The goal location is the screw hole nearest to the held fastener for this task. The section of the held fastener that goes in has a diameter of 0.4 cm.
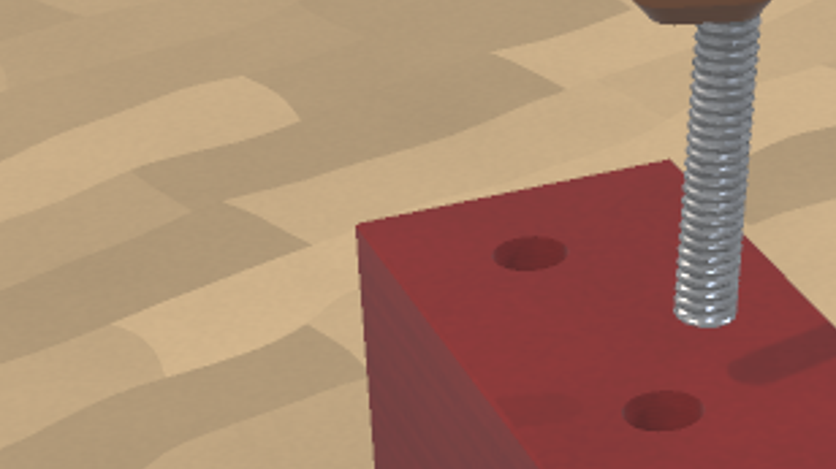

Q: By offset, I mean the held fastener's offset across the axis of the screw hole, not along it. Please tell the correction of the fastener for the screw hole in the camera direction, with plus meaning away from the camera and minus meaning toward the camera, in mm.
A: -2.2 mm
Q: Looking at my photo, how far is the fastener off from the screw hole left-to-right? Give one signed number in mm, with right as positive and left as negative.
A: +2.8 mm
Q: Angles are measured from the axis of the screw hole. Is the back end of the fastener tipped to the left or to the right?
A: right
